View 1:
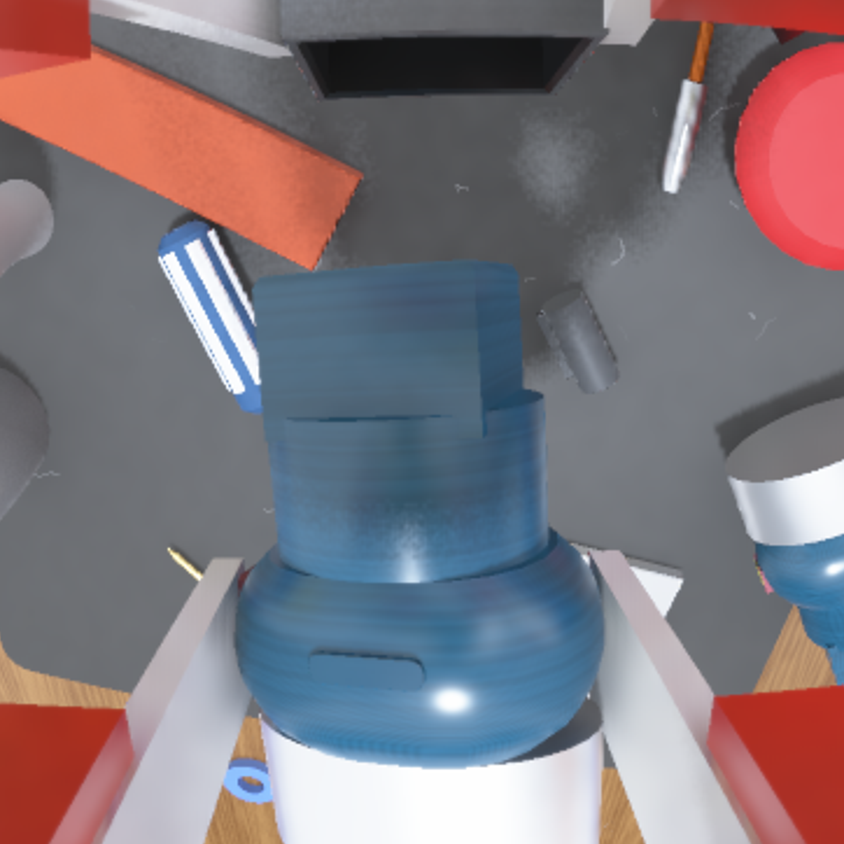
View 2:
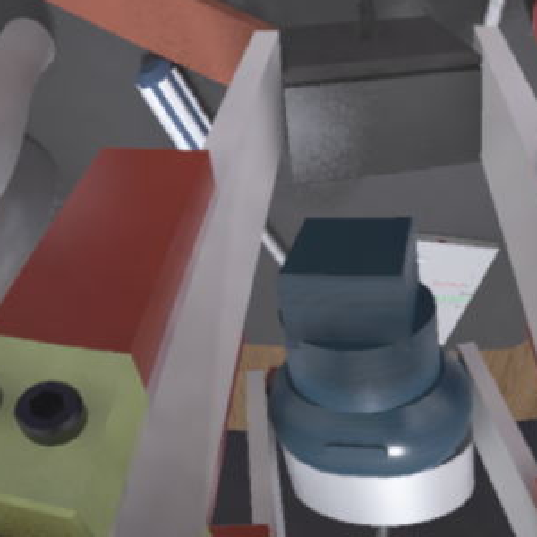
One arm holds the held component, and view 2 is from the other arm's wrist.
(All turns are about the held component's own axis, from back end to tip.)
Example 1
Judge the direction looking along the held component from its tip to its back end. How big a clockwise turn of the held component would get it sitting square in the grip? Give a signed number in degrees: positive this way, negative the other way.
-17
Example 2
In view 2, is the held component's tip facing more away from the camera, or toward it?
toward
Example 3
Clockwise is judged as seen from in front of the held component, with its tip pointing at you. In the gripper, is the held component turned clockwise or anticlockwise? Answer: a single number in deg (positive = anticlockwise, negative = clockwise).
-17
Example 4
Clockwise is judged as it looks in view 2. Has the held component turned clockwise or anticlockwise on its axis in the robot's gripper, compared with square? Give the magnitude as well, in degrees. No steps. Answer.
clockwise, 17°
